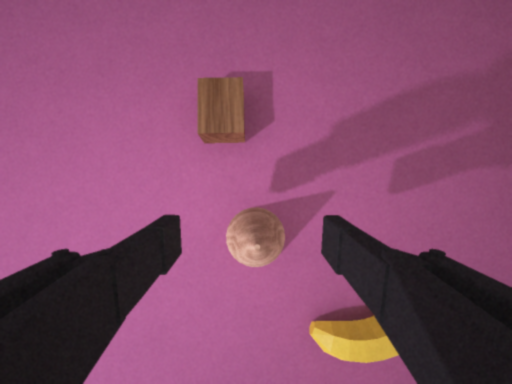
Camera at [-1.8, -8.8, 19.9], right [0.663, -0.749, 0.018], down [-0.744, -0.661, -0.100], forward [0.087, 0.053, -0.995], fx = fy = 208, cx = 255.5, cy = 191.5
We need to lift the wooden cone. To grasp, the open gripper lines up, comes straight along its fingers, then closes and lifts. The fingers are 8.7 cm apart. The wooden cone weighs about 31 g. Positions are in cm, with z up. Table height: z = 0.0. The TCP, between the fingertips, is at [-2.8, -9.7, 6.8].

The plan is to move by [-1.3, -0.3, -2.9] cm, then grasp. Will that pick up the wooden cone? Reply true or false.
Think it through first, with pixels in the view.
Open fingertips: [185, 246] and [300, 246]
Their height above the table: 3.8 cm
Way in: clear.
The fingers overlap it by 2.1 cm from their tips.
Width at the pads: 2.1 cm
Once gripped, the pads press on it about 25° from head-on.
Weight: about 31 g
Center of mass: [256, 238]
The pads can hold that.
Answer: true

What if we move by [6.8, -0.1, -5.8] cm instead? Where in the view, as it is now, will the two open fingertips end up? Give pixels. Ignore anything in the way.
[254, 173] and [348, 173]

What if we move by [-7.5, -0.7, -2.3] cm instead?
[125, 320] and [250, 319]
